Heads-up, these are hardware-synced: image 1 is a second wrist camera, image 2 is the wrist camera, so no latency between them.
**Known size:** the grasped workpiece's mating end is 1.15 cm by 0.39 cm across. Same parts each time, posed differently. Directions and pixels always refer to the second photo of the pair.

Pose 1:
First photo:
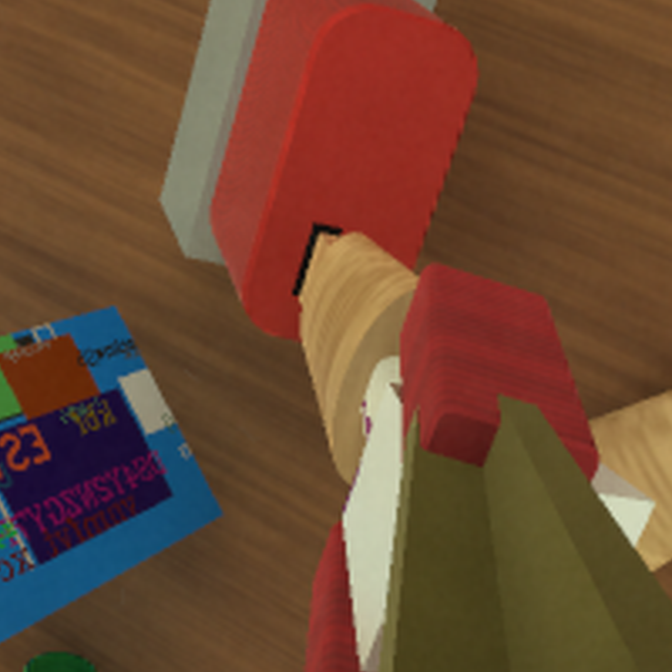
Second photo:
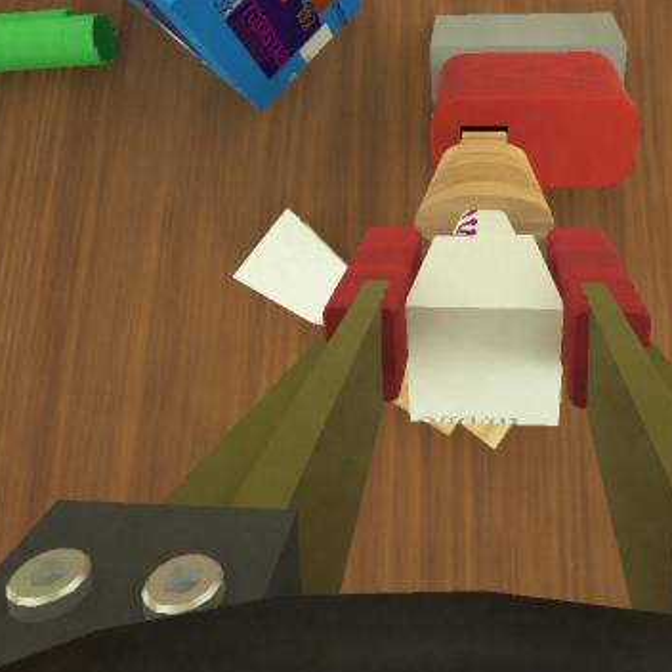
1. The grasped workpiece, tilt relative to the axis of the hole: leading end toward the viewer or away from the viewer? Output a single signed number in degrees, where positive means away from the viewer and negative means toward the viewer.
0

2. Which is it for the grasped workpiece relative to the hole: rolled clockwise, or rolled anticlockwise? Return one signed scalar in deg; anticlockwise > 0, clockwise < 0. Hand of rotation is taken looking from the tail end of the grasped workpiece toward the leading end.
0
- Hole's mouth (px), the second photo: (484, 134)
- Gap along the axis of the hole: 3 mm

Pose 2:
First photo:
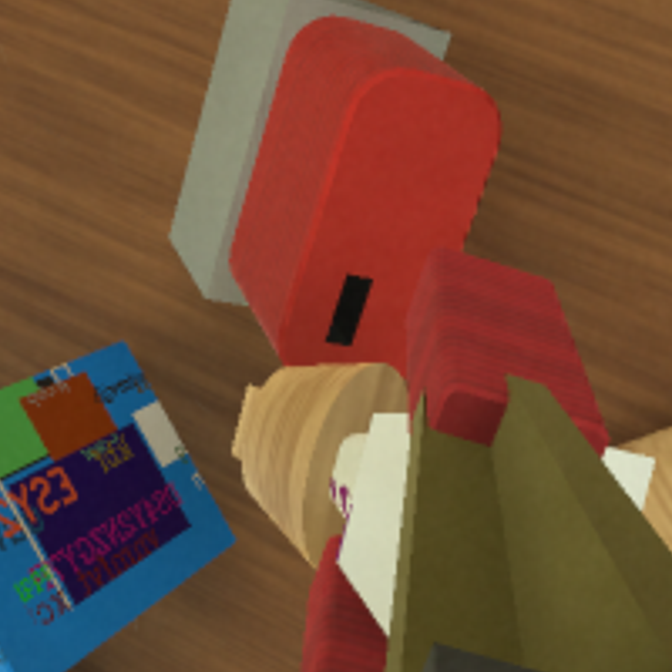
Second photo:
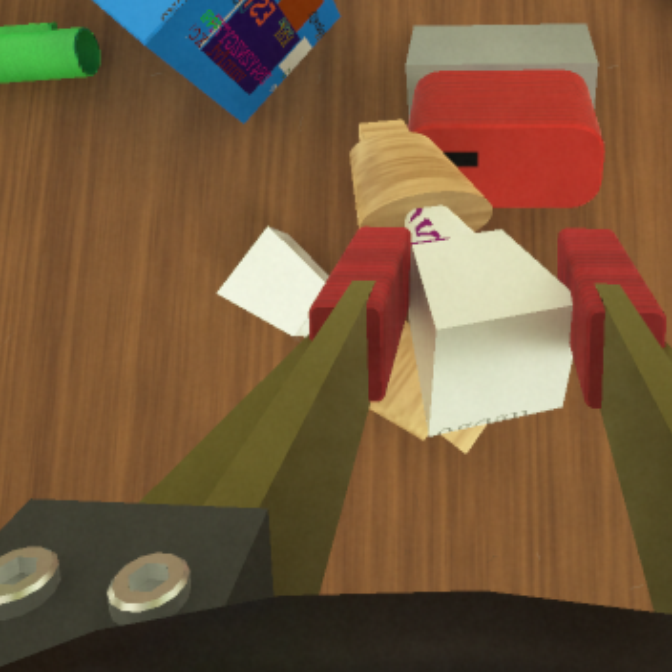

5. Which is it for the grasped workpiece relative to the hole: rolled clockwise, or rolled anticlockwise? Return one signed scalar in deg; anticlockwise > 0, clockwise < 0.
-5
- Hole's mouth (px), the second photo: (455, 159)
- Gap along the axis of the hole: 8 mm

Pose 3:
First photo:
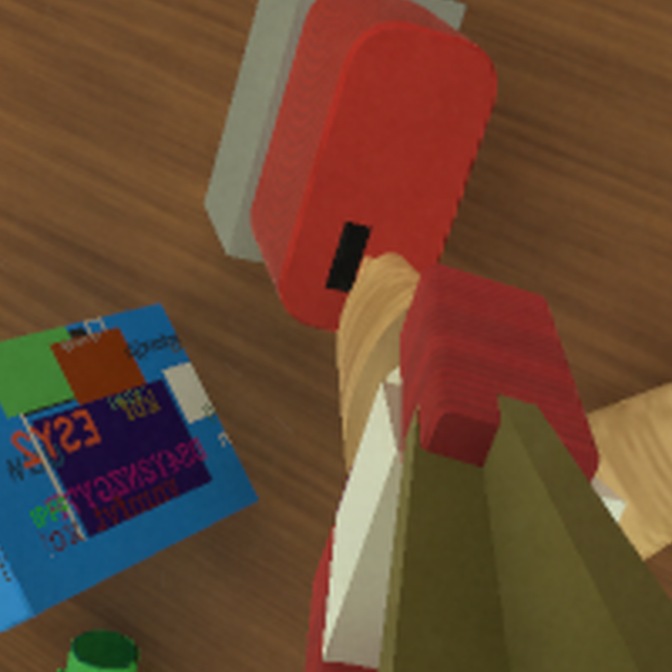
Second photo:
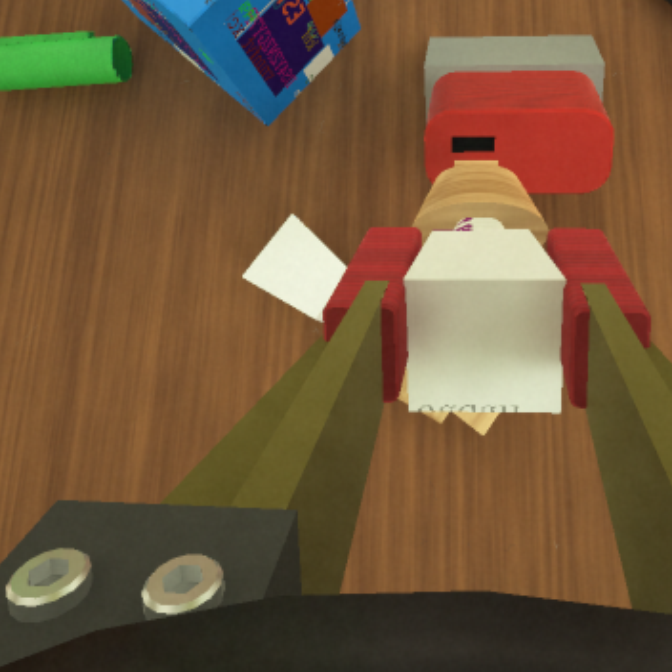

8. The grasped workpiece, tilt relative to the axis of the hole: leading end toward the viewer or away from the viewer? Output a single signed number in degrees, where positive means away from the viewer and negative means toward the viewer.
+6

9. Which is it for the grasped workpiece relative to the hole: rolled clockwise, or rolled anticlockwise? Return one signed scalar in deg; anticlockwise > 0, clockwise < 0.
0
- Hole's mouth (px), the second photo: (473, 144)
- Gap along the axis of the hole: 18 mm

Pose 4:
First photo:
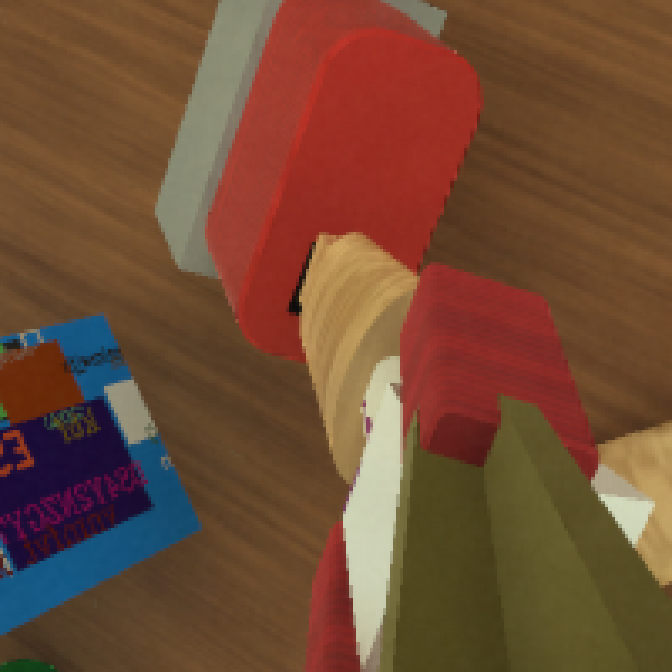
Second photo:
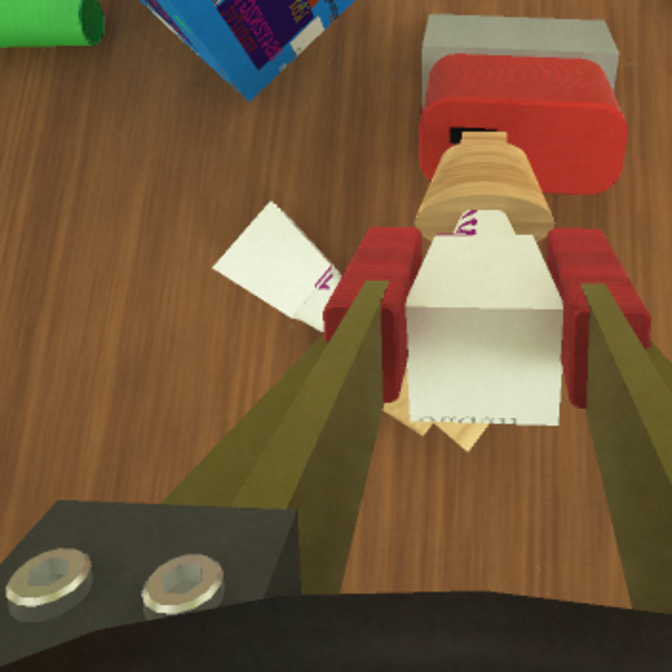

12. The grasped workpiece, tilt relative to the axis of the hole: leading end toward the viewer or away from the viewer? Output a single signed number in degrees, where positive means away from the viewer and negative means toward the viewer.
0

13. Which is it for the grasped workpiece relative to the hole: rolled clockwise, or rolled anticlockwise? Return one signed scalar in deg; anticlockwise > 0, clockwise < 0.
+3
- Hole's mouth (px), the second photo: (473, 136)
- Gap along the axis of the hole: 1 mm
